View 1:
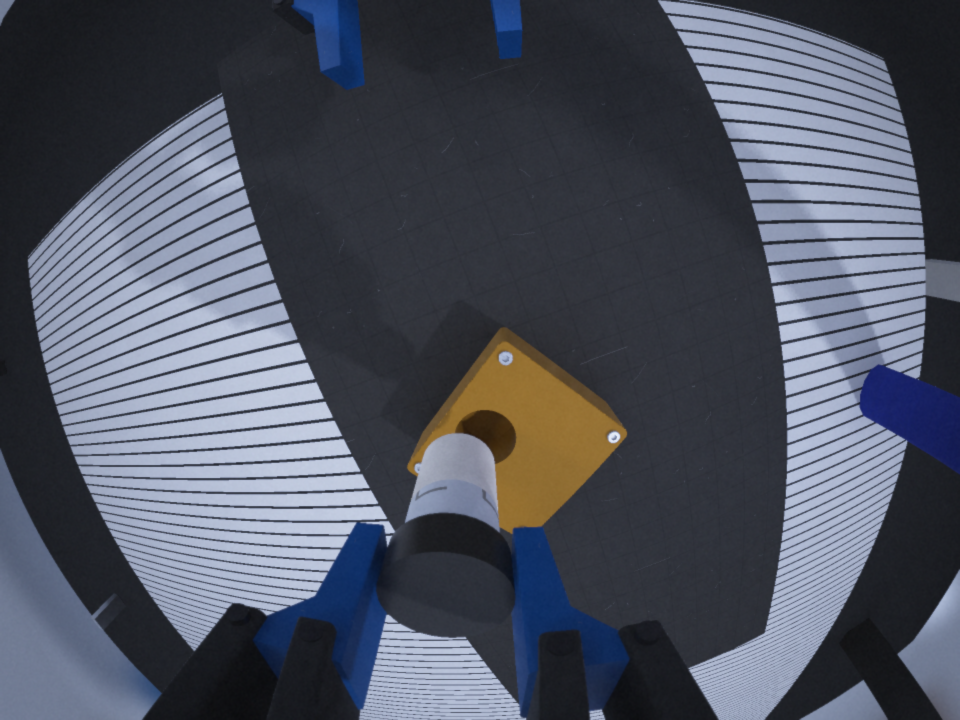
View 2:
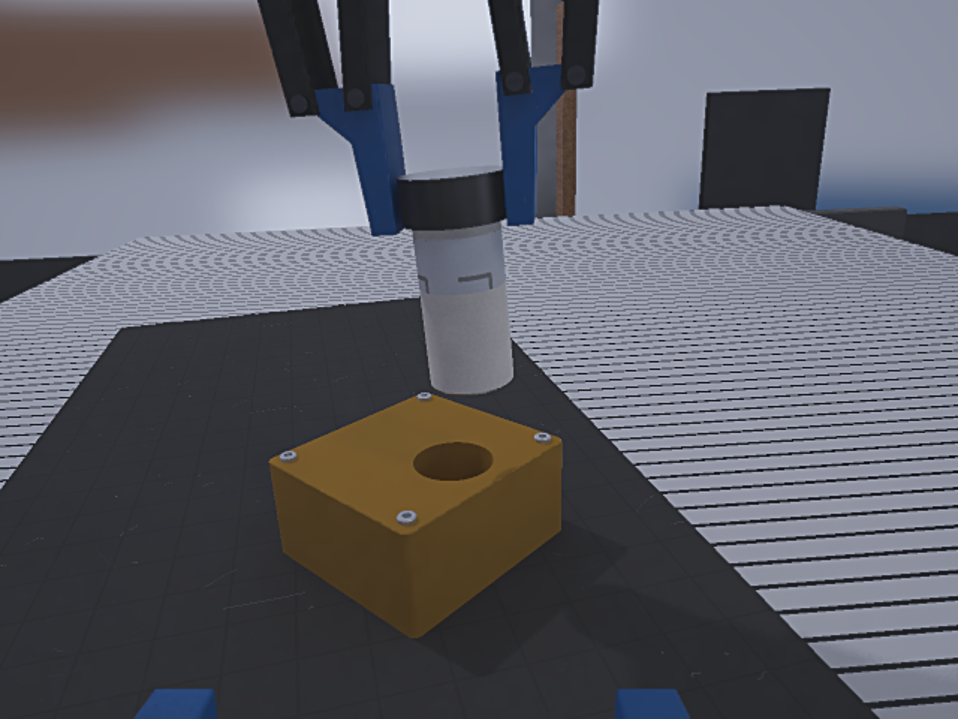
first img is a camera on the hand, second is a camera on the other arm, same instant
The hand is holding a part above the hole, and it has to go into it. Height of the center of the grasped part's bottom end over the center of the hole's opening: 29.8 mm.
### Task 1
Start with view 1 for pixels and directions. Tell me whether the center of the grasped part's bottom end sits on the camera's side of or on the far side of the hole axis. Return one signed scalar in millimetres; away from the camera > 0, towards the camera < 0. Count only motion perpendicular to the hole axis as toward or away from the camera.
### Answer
-2.8
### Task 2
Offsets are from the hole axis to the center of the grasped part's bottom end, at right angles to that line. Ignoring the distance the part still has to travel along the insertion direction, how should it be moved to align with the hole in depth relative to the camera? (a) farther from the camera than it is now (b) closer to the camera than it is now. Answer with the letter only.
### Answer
a
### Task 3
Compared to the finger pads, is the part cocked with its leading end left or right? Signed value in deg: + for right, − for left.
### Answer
0
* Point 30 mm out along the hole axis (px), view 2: [448, 375]
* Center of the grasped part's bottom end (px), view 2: [472, 380]
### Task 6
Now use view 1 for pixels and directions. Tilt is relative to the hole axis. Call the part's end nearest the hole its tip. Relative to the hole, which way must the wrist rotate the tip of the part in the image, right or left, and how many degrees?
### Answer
Right, 3 degrees
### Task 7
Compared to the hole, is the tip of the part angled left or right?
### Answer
Left.
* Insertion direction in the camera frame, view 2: [0.04, 0.94, 0.35]
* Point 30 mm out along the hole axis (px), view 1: [481, 474]
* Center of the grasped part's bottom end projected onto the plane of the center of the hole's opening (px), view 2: [476, 467]
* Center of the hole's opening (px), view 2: [453, 460]
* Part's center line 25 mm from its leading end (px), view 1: [454, 505]
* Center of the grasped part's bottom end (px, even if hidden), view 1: [458, 464]
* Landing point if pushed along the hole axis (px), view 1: [466, 429]
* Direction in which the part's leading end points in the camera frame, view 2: [0.09, 0.94, 0.34]
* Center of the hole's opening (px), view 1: [485, 438]
